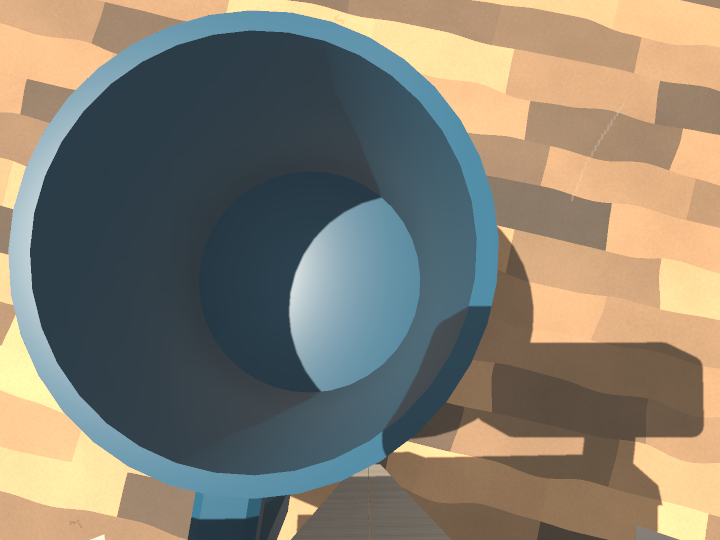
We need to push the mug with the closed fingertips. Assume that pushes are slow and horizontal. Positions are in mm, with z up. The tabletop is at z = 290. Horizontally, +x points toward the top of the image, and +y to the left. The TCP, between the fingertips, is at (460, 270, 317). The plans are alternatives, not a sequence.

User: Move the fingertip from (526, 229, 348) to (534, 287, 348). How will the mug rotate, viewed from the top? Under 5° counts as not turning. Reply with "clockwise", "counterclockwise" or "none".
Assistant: counterclockwise

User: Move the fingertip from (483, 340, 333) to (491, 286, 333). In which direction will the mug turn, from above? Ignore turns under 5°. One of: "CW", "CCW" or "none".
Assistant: CCW

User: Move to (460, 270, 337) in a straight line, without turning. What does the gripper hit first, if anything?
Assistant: Nothing

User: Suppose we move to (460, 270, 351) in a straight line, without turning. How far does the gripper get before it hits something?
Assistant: All the way
